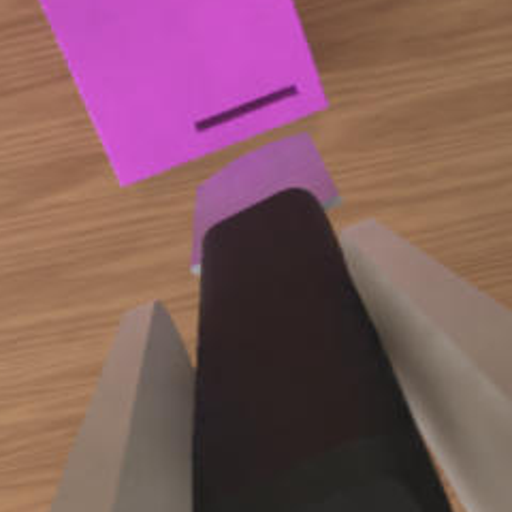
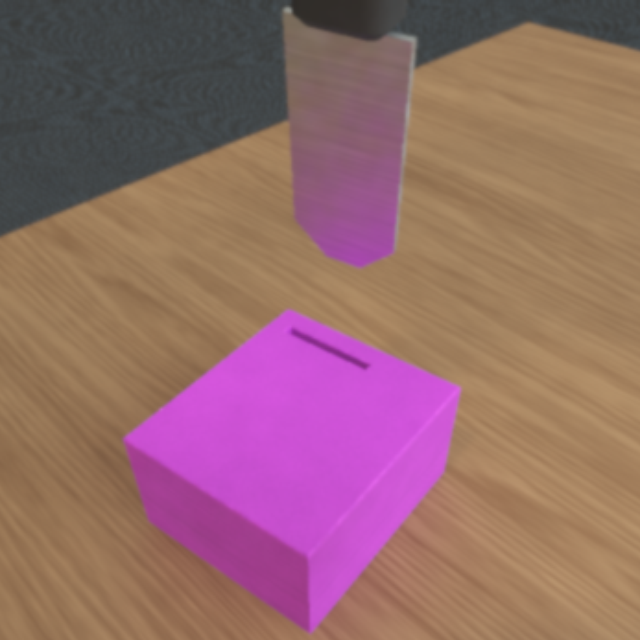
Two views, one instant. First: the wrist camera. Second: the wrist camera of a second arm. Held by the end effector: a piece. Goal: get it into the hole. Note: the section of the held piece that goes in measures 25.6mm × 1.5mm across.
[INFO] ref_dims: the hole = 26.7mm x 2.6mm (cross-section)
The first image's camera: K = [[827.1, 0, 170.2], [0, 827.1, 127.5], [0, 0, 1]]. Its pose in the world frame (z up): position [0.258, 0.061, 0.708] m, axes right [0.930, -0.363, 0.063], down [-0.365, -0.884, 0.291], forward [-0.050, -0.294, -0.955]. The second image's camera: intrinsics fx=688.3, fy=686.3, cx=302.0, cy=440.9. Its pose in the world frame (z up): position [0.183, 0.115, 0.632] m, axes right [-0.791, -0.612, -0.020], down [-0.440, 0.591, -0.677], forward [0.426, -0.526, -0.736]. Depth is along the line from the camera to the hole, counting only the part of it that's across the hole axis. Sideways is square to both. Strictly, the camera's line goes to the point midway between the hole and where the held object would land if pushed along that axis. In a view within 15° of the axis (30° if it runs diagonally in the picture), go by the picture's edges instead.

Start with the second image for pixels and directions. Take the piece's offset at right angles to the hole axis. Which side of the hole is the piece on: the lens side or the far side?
the lens side

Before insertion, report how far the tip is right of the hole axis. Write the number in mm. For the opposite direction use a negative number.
3.8

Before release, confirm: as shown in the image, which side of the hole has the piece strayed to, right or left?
Right

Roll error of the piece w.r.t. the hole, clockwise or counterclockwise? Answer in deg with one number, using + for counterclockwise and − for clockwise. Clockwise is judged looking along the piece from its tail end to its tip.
7

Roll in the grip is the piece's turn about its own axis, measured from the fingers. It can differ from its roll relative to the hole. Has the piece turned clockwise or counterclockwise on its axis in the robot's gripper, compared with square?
Counterclockwise

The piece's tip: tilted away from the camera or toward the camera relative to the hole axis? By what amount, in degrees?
Away, 8°

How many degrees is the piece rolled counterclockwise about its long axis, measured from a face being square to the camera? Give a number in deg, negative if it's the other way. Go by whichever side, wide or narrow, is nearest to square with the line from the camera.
-28

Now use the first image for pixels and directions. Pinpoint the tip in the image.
(251, 153)

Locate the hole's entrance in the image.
(247, 108)

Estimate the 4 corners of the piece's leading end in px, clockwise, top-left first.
(232, 161), (269, 142), (271, 145), (233, 164)

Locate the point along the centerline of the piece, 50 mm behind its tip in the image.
(264, 229)

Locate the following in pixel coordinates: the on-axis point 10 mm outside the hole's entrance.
(253, 119)

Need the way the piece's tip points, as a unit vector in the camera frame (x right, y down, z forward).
[0.05, -0.20, 0.98]

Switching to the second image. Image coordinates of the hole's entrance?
(327, 346)

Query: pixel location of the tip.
(343, 261)

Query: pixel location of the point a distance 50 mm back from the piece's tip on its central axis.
(347, 42)

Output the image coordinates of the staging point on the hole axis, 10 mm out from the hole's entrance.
(327, 316)

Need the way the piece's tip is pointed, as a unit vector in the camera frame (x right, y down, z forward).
[0.04, 0.56, 0.83]

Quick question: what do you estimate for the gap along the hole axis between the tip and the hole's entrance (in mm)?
27.5 mm

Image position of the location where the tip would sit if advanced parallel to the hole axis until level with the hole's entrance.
(341, 350)

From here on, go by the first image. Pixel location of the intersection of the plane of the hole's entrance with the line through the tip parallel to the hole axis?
(234, 118)

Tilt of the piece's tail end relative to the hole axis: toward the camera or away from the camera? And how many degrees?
Toward, 8°

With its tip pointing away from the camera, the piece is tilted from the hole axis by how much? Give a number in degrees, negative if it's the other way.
8
